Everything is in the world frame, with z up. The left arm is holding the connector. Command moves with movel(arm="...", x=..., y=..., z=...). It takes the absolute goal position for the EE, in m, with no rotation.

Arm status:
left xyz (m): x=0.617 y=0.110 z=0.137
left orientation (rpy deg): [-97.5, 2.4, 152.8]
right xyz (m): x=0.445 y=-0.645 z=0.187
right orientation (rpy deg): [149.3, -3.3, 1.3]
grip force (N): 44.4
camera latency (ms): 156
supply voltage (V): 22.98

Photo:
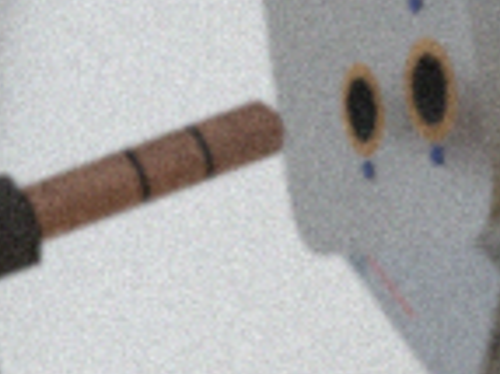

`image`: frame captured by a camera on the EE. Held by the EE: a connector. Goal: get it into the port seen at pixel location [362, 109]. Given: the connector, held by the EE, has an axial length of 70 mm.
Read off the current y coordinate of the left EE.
0.110 m

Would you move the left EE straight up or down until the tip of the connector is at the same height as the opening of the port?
movel(arm="left", x=0.617, y=0.110, z=0.129)

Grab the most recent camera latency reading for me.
156 ms

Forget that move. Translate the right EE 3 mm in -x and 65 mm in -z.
movel(arm="right", x=0.442, y=-0.645, z=0.122)
